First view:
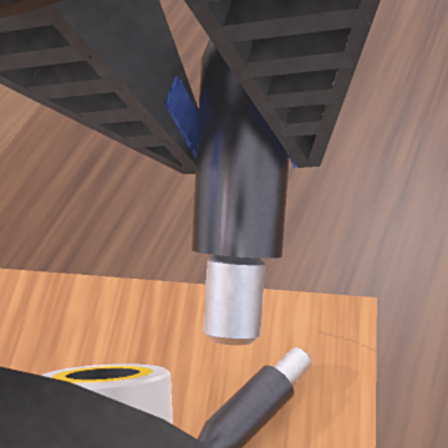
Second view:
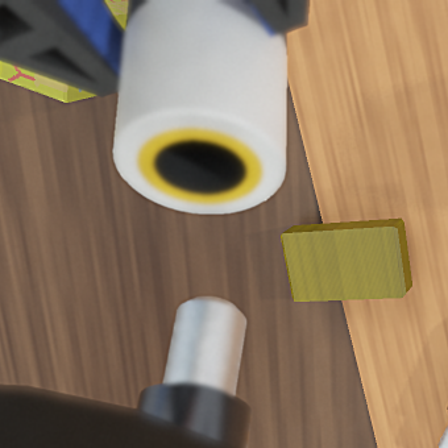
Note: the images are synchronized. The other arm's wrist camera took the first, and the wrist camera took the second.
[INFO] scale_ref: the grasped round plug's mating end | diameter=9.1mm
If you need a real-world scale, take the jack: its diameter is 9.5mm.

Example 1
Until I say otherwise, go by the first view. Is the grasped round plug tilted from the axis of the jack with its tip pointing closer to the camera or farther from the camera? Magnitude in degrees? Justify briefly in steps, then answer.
If it were straight, the grasped round plug would be seen about 83° from end-on
It's seen about 80° from end-on
Its rear end leans 83 - 80 = 3° closer to the camera, so its tip points farther from the camera
Answer: farther, 3°
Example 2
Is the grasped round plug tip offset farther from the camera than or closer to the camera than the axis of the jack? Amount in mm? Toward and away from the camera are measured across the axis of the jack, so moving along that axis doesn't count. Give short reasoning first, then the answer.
The first view: tip at [231, 341], jack at [103, 373]
The second view: tip at [213, 308], jack at [200, 168]
Let g be the gap along the axis, d the offset away from the first view's camera, and s the offset to the right in the first view
s ≈ 18.4 mm
In the first view it looks 3.9 mm out along the axis: 0.99 g + 0.16 d - 0.01 s = 3.9
In the second view it looks 2.7 mm across the axis (right is positive): 0.69 d - 0.72 s = 2.7
Solving: g = 0.4 mm, d = 23.1 mm
Answer: farther, 23.1 mm
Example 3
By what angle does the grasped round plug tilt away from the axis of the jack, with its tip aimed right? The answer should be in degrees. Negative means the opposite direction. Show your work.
Tip at [231, 341]
30 mm back along its center line: [243, 147]
If it were straight, that would be at [223, 147]
The difference has a component of 19.0 px right
At about 6.54 px/mm, that's 19.0 / 6.54 = 2.9 mm
Its rear end leans asin(2.9 / 30) = 6° that way, so its tip points left
Answer: -6
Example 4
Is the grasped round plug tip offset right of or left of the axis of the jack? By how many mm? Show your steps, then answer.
Tip at [231, 341], jack at [103, 373]
Gap along the axis ≈ 0.5 mm
Pushed straight in, it lands at [231, 344]
Its miss has a component of 128.4 px right
Scale that way ≈ 7.0 px/mm
Offset = 128.4 / 7.0 = 18.3 mm
Answer: right, 18.3 mm
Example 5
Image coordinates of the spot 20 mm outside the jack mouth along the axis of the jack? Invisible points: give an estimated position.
[92, 216]
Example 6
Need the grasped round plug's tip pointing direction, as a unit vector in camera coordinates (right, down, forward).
[-0.08, 0.97, 0.21]
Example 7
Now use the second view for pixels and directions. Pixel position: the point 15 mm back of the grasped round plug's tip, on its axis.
[195, 412]
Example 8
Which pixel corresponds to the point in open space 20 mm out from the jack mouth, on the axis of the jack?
[191, 346]
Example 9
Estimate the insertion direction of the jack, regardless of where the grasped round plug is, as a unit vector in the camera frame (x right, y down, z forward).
[-0.03, -0.93, 0.37]
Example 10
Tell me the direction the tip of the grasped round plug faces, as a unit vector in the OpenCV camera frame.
[0.08, -0.92, 0.38]
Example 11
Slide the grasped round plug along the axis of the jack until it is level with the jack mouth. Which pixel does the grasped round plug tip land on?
[213, 304]
